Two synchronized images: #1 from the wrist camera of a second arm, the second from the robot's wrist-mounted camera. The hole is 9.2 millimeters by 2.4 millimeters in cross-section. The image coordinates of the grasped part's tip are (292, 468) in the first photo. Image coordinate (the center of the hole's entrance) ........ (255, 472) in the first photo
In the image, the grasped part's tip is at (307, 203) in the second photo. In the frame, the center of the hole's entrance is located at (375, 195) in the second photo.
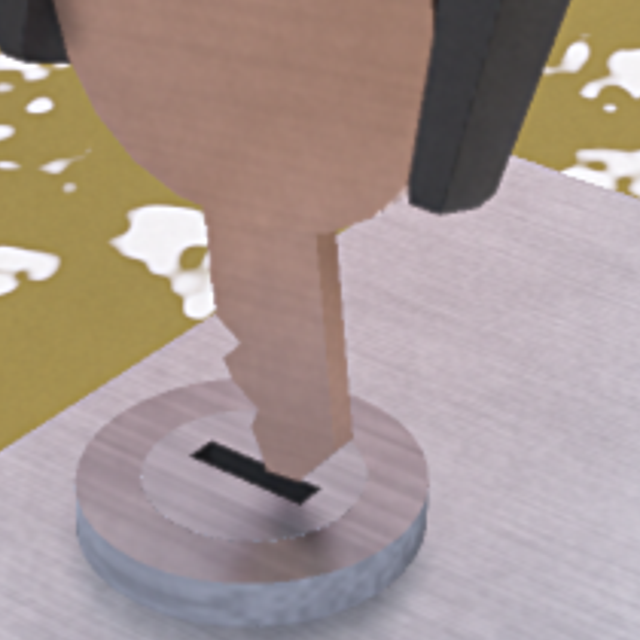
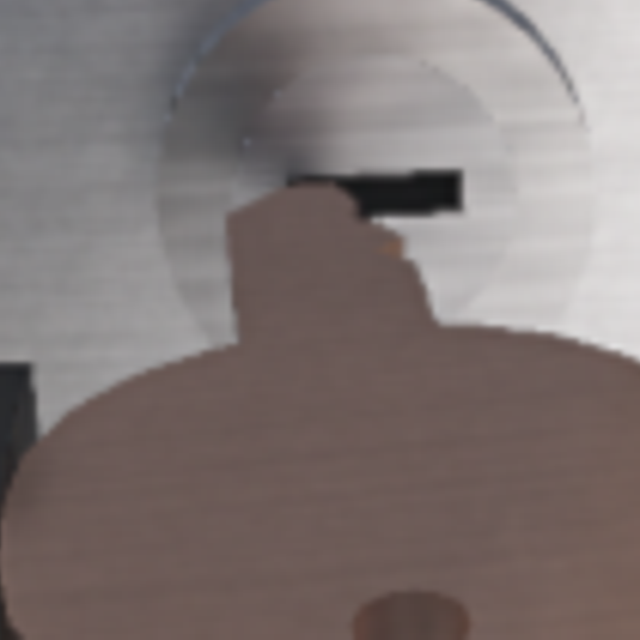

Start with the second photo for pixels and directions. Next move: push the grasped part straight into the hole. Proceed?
No. Swing the grasped part's back end 7° left, pivoting on its tip. Shift the grasped part 3.5 mm right. Then guide it straight in.
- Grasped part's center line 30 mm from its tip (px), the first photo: (250, 27)
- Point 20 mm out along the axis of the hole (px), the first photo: (259, 206)
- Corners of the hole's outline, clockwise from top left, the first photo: (188, 457), (211, 440), (322, 488), (300, 506)
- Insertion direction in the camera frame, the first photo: [-0.10, 0.87, 0.48]
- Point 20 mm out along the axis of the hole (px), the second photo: (371, 377)
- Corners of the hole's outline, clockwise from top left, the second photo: (287, 177), (462, 167), (465, 213), (289, 223)
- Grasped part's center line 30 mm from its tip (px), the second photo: (376, 507)
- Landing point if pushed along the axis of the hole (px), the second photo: (308, 187)
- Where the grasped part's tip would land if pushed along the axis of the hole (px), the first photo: (292, 496)
